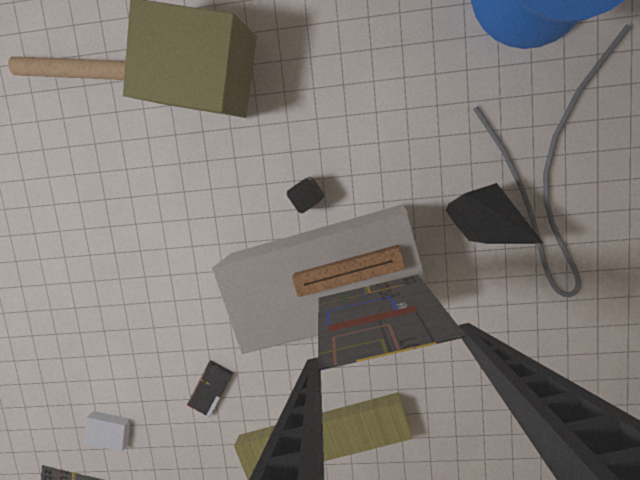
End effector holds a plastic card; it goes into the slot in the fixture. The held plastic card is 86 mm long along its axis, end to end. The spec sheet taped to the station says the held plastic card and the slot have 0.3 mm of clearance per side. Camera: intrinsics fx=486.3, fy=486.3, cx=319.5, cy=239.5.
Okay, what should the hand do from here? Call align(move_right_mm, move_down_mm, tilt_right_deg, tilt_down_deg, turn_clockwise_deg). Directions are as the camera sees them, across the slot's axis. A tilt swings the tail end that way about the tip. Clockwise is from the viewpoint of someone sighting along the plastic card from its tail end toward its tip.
align(-12.0, 0.5, -6, 0, -3)
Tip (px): (368, 286)
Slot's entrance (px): (347, 273)
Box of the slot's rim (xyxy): [304, 260, 391, 285]
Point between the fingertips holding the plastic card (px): (388, 347)
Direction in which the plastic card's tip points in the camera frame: [0.00, -0.18, 0.98]
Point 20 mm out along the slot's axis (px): (346, 282)
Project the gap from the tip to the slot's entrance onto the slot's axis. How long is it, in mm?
Can't tell exactly from nearly end-on: roughly 6 to 36 mm. A look from the side would settle it.
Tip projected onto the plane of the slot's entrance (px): (368, 272)
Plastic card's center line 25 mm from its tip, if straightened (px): (368, 301)
